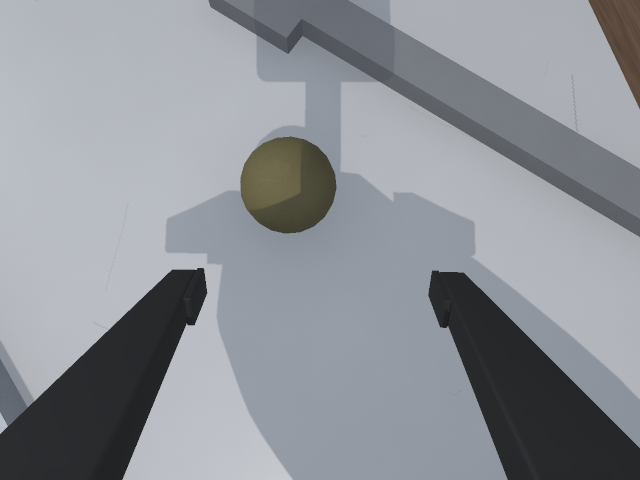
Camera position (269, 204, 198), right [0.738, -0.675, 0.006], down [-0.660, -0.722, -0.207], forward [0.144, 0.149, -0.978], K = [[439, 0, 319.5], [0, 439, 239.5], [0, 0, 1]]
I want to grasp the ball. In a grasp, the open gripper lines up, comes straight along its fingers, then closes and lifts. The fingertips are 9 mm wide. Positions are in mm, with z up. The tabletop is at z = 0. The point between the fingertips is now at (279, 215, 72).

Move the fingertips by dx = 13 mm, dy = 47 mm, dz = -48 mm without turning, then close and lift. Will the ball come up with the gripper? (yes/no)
yes

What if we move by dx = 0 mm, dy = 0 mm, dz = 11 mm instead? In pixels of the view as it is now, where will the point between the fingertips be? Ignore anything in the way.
(318, 276)

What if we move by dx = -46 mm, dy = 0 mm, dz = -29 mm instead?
(216, 383)

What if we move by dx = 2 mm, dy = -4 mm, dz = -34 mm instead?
(329, 296)

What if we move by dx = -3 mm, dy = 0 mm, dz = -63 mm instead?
(312, 303)
